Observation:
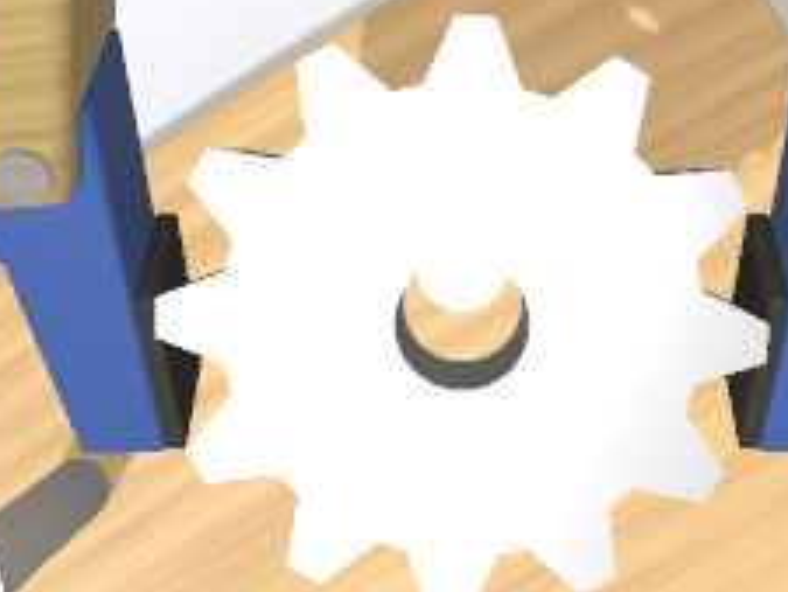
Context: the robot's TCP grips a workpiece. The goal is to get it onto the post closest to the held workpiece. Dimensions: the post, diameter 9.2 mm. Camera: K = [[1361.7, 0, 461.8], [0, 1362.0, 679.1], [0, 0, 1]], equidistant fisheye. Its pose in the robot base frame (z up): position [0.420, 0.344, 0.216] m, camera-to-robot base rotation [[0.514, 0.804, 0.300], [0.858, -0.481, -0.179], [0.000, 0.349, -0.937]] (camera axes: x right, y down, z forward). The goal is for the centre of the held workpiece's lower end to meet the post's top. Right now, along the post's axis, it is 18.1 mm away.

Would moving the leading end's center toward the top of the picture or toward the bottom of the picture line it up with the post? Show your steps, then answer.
Leading end at (462, 303), post at (461, 268)
Gap along the axis ≈ 18.1 mm
Pushed straight on, it lands at (462, 289)
Its miss has a component of 21.2 px toward the bottom of the picture
Scale that way ≈ 9.63 px/mm
Offset = 21.2 / 9.63 = 2.2 mm
Answer: up

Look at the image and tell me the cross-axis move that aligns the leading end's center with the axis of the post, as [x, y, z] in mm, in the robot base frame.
[-1.9, 1.1, 0.0]

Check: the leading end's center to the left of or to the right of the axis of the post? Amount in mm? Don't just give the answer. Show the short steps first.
Leading end at (462, 303), post at (461, 268)
Gap along the axis ≈ 18.1 mm
Pushed straight on, it lands at (462, 289)
Its miss has a component of 0.6 px to the right
Scale that way ≈ 9.79 px/mm
Offset = 0.6 / 9.79 = 0.1 mm
Answer: right, 0.1 mm

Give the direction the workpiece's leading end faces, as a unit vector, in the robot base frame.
[-0.02, 0.02, -1.00]

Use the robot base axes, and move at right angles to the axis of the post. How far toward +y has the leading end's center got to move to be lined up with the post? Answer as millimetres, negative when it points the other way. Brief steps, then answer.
Move to the right ≈ -0.1 mm, along [0.51, 0.86, 0.00]
Move toward the bottom of the picture ≈ -2.2 mm, along [0.86, -0.51, 0.00]
y: -0.1 × 0.86 + -2.2 × -0.51 = 1.0 mm
Answer: +1.0

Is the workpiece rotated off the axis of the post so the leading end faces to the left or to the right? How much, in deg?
0°

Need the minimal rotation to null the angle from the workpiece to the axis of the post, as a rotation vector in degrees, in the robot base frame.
[-1, -1, 0]

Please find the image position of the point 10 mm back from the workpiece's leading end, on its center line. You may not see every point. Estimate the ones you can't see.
(462, 316)

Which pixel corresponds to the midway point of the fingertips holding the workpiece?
(462, 398)

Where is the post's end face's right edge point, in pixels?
(506, 268)

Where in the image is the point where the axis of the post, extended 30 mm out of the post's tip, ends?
(461, 288)

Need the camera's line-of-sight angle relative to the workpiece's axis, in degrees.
6°

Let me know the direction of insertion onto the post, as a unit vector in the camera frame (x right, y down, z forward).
[0.00, -0.35, 0.94]
